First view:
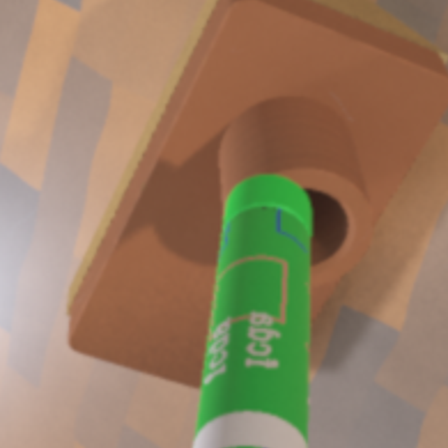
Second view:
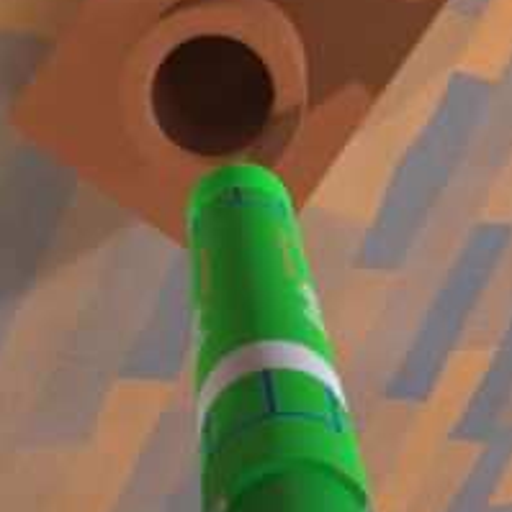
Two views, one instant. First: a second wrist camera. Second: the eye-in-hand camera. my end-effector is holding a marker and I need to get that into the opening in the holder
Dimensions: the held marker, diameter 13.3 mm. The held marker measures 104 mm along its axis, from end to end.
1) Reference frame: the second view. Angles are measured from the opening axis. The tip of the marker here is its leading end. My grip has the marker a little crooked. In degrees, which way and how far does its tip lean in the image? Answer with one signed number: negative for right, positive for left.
6°
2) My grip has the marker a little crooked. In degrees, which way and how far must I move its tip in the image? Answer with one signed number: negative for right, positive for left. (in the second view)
-6°
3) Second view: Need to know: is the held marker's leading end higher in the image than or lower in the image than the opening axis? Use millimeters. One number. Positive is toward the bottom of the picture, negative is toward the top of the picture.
13.2
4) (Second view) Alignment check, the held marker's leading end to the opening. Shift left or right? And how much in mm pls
left, 4.0 mm
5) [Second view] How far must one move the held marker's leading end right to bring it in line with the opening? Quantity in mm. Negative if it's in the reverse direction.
-4.0
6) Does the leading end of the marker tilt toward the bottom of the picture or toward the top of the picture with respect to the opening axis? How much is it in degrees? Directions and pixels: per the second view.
up, 5 degrees
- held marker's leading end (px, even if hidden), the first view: [268, 207]
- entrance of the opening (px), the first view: [300, 232]
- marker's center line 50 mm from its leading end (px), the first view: [252, 425]
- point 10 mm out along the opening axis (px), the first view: [306, 269]
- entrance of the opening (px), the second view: [212, 97]
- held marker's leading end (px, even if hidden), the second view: [238, 210]
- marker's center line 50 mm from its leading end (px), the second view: [266, 385]
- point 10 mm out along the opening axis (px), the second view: [207, 110]
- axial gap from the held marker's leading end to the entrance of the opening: 9.7 mm
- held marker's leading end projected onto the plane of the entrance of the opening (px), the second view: [242, 192]
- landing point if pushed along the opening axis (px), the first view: [264, 174]
